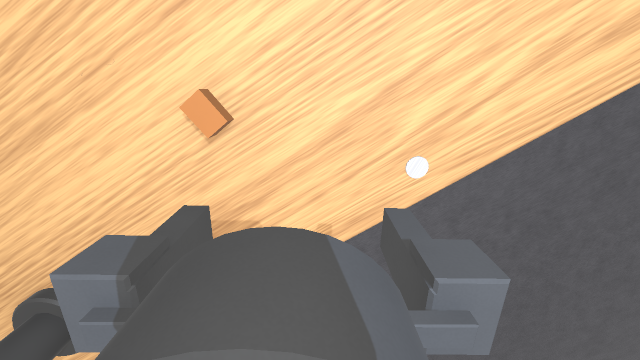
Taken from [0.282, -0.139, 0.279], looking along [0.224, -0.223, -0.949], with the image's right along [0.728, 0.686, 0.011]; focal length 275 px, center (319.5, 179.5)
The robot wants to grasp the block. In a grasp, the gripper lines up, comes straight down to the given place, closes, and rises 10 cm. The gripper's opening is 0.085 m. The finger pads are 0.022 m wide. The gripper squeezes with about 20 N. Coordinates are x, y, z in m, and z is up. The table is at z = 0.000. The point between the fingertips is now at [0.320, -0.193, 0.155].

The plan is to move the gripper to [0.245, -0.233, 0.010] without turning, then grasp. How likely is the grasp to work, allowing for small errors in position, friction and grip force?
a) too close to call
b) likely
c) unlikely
c

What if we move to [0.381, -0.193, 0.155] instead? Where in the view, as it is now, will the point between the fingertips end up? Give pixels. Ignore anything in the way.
[380, 293]

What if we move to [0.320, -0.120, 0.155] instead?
[406, 117]

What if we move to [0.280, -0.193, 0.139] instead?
[243, 164]

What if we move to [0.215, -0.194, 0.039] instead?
[210, 80]
